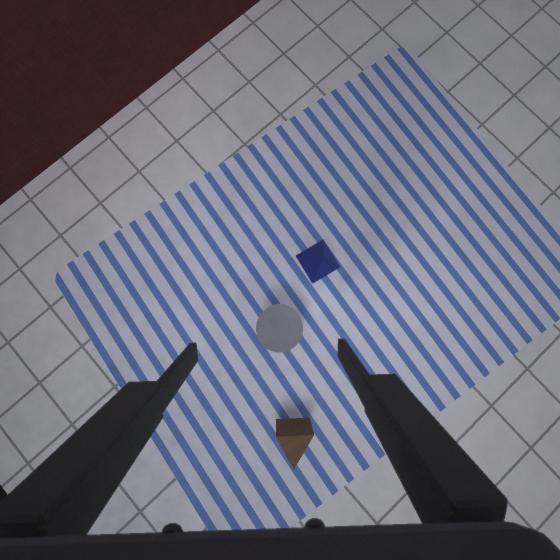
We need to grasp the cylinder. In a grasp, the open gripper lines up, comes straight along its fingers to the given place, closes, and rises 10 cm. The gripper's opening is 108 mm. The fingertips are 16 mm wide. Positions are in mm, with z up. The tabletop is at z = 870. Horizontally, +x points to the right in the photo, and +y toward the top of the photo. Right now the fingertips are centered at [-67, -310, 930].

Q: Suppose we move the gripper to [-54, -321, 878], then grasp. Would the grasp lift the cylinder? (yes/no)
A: no
